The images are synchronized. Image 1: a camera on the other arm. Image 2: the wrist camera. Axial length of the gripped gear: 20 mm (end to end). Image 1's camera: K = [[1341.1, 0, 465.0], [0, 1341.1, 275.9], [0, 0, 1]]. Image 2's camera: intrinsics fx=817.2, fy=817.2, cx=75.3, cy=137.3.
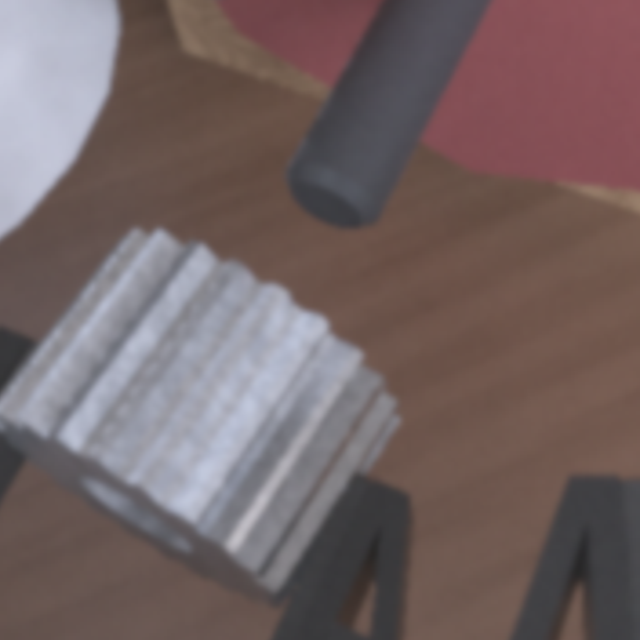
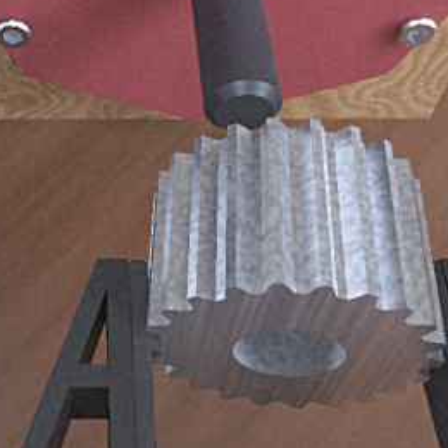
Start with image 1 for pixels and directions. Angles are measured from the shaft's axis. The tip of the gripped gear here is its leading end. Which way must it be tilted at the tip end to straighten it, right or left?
left
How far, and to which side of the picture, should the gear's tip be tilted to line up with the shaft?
6° to the left
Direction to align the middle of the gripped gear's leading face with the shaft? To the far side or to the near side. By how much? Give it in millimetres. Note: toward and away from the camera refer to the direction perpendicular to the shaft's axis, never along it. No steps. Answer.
far side, 5.1 mm
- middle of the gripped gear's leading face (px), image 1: (259, 335)
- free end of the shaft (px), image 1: (326, 206)
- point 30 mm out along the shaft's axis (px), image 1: (188, 461)
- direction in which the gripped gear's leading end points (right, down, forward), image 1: [0.49, -0.78, 0.39]
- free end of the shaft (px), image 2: (243, 113)
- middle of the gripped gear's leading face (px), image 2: (282, 199)
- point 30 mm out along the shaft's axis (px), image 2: (274, 311)
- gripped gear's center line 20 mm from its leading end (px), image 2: (288, 354)
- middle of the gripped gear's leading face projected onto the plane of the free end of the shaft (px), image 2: (263, 91)
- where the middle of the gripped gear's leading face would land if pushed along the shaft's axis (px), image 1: (338, 189)
